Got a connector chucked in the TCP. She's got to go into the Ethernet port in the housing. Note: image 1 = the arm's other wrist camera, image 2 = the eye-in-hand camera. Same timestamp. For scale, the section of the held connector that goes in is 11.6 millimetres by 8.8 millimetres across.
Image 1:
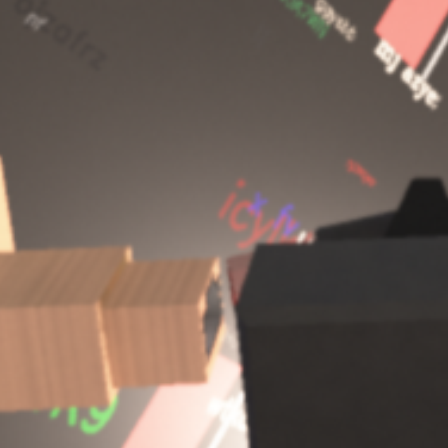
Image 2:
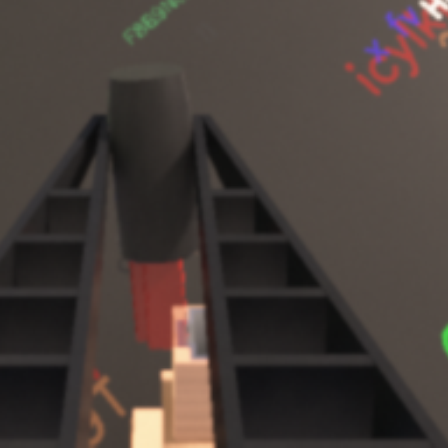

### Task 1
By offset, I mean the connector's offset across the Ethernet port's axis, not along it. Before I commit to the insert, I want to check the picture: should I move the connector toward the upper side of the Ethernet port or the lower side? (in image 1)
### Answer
Move it toward the lower side in the picture.
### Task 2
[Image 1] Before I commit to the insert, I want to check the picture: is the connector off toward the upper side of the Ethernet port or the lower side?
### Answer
It's off toward the upper side in the picture.
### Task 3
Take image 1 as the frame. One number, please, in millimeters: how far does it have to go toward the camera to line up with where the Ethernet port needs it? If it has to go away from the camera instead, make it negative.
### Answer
-10.5 mm
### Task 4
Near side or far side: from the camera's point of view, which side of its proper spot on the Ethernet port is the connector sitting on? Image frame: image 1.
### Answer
Near side
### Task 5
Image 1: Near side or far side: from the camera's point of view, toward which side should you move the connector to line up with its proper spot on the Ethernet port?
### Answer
Far side
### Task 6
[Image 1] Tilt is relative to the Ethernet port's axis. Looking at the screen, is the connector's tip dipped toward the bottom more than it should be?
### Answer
Yes
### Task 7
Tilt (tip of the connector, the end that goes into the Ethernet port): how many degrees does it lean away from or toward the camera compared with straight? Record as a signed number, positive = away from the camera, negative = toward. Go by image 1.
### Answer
-8°
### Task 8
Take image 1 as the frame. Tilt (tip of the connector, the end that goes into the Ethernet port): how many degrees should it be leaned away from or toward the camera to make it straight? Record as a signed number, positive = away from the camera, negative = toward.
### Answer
8°
